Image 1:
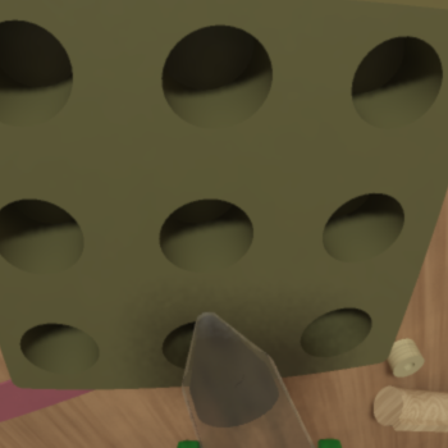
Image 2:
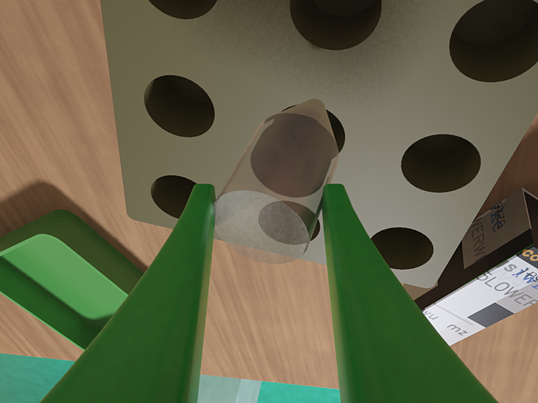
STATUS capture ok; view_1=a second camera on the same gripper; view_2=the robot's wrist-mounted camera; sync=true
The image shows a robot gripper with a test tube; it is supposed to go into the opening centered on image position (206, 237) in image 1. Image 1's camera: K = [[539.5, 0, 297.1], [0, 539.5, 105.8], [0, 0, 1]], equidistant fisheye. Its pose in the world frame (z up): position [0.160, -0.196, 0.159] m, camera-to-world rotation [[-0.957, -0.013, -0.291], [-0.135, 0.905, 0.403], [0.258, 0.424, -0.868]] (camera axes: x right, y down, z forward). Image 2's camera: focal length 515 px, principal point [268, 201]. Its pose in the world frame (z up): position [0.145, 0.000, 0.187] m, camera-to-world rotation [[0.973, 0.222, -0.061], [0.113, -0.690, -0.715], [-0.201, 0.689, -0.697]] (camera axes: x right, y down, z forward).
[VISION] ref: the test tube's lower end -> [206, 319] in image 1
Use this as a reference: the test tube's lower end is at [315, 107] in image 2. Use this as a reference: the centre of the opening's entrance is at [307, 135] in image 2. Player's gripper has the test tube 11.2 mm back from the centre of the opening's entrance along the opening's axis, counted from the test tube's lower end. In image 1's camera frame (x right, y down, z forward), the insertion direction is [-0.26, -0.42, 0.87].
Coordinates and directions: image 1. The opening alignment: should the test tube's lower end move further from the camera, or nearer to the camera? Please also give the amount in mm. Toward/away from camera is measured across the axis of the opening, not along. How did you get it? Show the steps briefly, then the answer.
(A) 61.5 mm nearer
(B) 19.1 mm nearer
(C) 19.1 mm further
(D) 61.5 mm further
Image 1: tip at [206, 319], opening at [206, 237]
Image 2: tip at [315, 107], opening at [307, 135]
Let g be the gap along the axis, d the offset away from image 1's camera, and s the offset to the right in image 1
s ≈ -4.0 mm
In image 1 it looks 21.8 mm out along the axis: 0.64 g + 0.77 d + 0.02 s = 21.8
In image 2 it looks -8.6 mm out along the axis: 0.61 g - 0.78 d + 0.15 s = -8.6
Solving: g = 11.3 mm, d = 19.1 mm
Final answer: B
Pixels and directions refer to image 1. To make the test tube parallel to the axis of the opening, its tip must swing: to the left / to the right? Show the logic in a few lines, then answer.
Tip at [206, 319]
30 mm back along its center line: [240, 408]
If it were straight, that would be at [225, 411]
The difference has a component of 14.9 px to the right
At about 4.33 px/mm, that's 14.9 / 4.33 = 3.4 mm
Its rear end leans asin(3.4 / 30) = 7° that way, so its tip points to the left
Final answer: right
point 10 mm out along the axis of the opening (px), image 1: [211, 262]
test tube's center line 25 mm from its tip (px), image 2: [291, 159]
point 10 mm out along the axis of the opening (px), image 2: [303, 154]
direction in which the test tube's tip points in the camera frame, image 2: [0.31, -0.67, 0.68]
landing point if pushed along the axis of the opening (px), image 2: [320, 86]
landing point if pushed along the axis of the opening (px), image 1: [201, 290]
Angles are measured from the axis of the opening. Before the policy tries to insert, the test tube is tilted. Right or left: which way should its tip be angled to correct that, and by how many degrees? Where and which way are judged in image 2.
Left, 7 degrees
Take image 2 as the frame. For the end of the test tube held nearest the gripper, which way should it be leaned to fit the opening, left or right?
right
